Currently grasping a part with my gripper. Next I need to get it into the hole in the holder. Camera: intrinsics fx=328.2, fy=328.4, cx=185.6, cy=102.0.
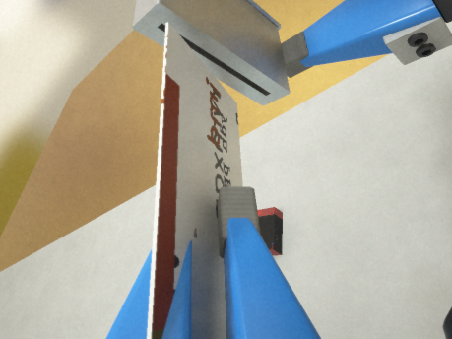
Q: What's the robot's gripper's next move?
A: Swing the part's tail end 3.3° toward the camera, pivoting on its tip. Turn it 19.0° counterclockwise, as seen from its tail end. Move the part 4.8 mm right. Then guide it straight in.
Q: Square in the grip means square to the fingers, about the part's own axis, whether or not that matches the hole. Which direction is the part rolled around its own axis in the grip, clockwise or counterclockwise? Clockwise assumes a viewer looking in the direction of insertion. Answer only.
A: counterclockwise
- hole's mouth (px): (221, 64)
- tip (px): (207, 69)
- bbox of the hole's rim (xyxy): [157, 23, 270, 95]
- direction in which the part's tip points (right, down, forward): [0.02, -0.87, 0.49]
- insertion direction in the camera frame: [0.01, -0.84, 0.54]
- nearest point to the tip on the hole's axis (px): (221, 68)
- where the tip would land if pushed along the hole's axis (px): (207, 65)
